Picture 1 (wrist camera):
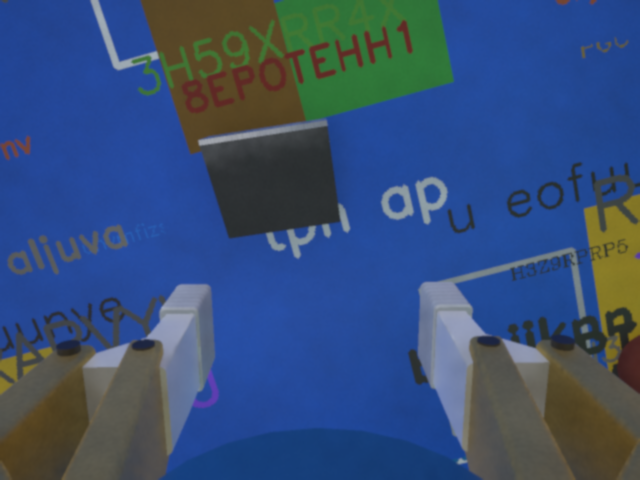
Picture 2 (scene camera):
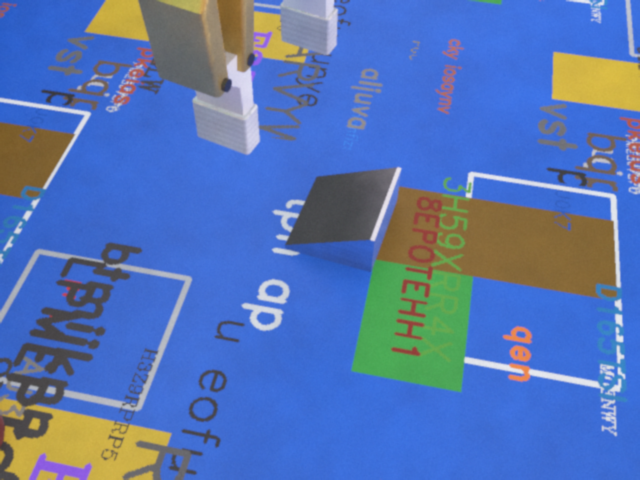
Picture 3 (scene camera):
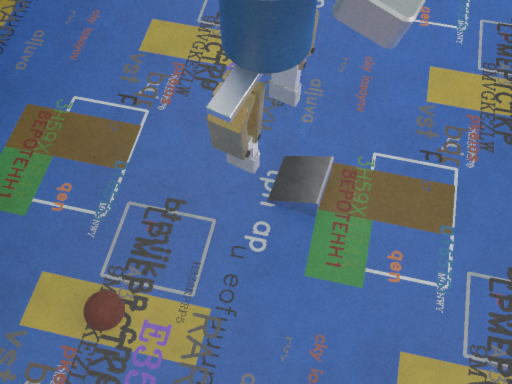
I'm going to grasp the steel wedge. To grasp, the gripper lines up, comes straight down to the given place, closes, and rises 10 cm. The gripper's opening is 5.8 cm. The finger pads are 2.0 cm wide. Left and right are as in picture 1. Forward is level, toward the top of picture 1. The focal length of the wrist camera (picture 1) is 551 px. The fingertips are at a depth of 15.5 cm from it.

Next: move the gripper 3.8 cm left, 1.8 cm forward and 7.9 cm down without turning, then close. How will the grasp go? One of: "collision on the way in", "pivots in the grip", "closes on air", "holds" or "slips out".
collision on the way in
